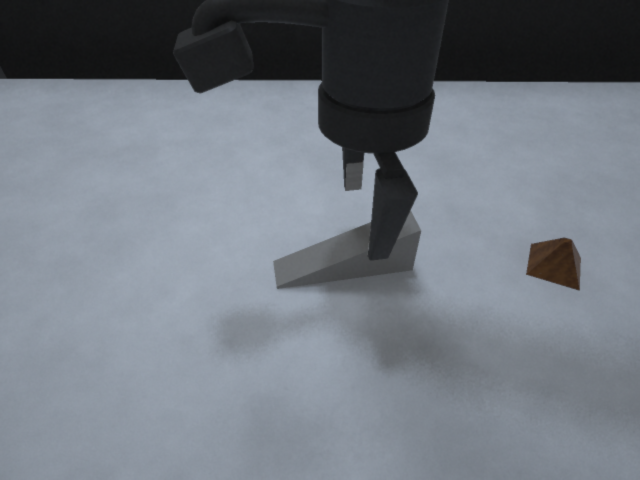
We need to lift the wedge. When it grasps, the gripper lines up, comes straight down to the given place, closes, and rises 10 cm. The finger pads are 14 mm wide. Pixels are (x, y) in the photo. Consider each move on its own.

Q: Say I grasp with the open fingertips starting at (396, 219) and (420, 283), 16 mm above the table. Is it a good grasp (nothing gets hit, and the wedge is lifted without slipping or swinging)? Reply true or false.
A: true

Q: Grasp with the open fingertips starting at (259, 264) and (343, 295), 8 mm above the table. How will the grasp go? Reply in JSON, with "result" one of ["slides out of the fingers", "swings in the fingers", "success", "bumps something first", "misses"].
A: {"result": "slides out of the fingers"}

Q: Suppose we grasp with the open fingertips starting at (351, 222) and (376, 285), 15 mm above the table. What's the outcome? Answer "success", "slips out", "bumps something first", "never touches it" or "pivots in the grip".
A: success
